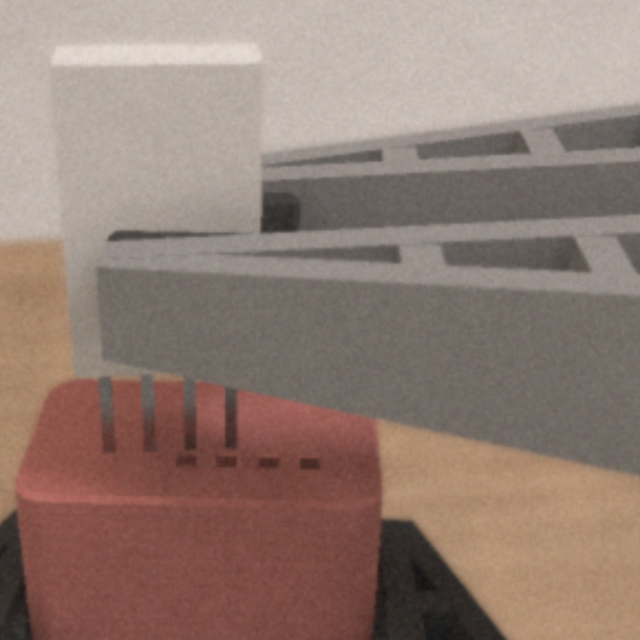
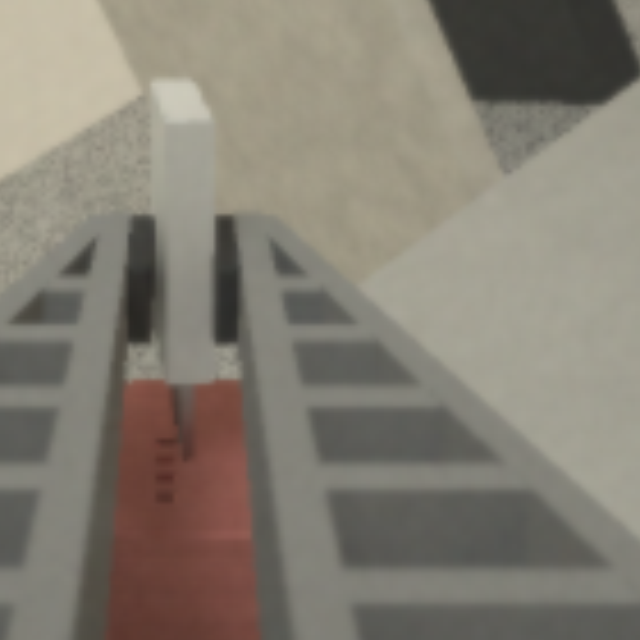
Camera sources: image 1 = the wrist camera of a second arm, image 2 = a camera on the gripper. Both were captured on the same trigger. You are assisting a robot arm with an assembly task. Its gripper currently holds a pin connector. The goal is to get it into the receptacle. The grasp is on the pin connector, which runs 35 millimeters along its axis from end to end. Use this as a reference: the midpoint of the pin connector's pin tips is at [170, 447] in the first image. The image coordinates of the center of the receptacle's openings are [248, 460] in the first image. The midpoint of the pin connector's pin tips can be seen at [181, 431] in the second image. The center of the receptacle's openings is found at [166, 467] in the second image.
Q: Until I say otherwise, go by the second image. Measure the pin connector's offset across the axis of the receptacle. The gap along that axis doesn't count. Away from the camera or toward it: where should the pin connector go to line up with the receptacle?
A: Toward it

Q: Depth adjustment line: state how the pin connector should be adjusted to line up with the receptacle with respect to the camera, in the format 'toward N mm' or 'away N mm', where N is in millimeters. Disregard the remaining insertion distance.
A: toward 6.8 mm

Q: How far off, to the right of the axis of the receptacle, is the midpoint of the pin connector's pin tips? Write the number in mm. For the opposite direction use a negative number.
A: +1.5

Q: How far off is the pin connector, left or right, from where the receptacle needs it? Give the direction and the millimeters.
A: 1.5 mm right

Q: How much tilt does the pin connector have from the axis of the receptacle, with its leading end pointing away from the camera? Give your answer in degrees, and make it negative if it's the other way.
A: 0.0

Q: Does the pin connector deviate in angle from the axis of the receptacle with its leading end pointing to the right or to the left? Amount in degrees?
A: 0.0 degrees

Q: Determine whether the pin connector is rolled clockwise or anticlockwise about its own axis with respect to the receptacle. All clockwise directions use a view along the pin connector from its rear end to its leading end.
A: anticlockwise

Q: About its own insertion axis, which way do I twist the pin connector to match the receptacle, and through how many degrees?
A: Clockwise, through 6.5 degrees.

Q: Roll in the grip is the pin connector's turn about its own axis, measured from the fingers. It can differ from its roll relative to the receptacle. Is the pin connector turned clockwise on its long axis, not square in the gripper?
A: no
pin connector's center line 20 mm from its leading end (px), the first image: [163, 237]
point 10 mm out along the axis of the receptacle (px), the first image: [248, 360]
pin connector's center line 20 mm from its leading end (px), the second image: [181, 244]
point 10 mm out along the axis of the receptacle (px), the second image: [166, 371]
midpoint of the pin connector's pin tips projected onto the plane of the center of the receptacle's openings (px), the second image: [181, 433]
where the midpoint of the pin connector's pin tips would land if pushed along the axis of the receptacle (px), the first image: [170, 448]

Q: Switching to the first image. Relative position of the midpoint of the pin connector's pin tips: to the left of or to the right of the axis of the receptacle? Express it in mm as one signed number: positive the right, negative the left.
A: -6.7
